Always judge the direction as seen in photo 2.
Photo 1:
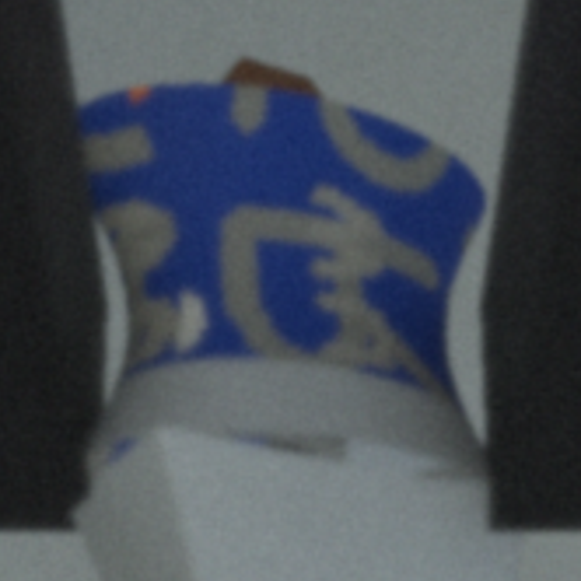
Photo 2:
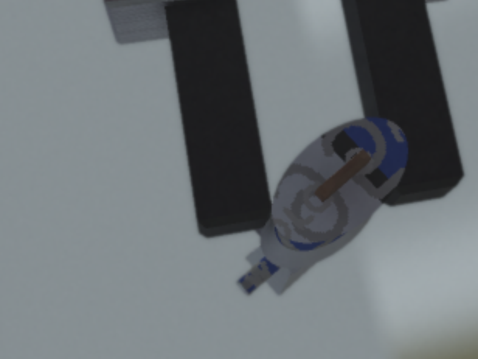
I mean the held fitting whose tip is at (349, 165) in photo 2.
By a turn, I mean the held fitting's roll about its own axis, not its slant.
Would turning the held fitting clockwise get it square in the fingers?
yes
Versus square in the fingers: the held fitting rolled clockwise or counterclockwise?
counterclockwise
